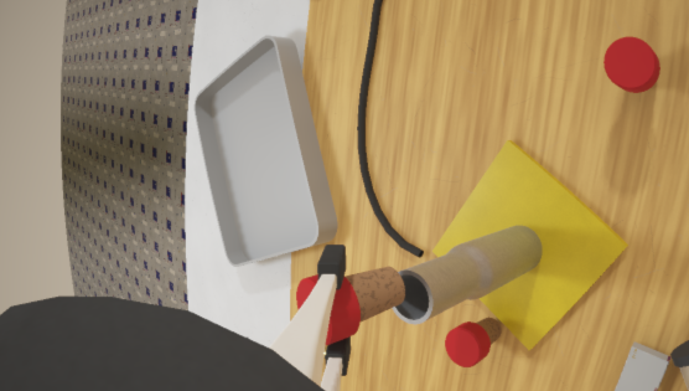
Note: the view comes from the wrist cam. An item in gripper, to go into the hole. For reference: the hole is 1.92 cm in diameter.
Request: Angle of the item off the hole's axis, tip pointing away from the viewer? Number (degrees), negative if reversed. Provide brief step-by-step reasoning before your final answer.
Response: Tip at [392, 285]
20 mm back along its center line: [350, 300]
If it were straight, that would be at [358, 299]
The difference has a component of 9.3 px away from the viewer
At about 1.84 px/mm, that's 9.3 / 1.84 = 5.1 mm
Its rear end leans asin(5.1 / 20) = 15° that way, so its tip points toward the viewer
So: -15
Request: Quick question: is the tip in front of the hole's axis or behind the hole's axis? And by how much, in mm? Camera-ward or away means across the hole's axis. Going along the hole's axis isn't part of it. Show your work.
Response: Tip at [392, 285], hole at [409, 297]
Gap along the axis ≈ 6.6 mm
Pushed straight in, it lands at [402, 281]
Its miss has a component of 0.4 px away from the viewer
Scale that way ≈ 1.86 px/mm
Offset = 0.4 / 1.86 = 0.2 mm
So: Behind, 0.2 mm
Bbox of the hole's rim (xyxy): [391, 274, 429, 319]
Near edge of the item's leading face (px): [402, 280]
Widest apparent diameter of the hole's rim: 47 px
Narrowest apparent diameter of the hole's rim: 35 px
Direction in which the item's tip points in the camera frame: [0.78, -0.27, 0.57]
